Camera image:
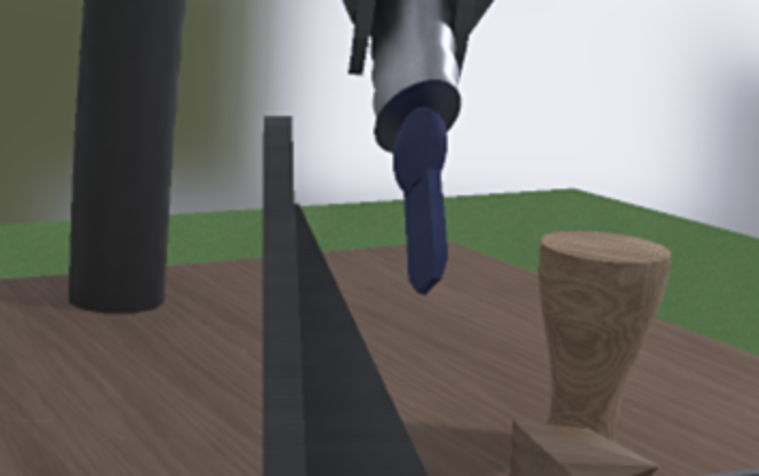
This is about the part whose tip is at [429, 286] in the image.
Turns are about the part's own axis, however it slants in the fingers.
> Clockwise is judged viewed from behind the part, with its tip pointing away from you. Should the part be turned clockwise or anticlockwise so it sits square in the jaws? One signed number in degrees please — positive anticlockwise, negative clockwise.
-19
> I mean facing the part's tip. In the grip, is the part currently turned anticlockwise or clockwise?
clockwise
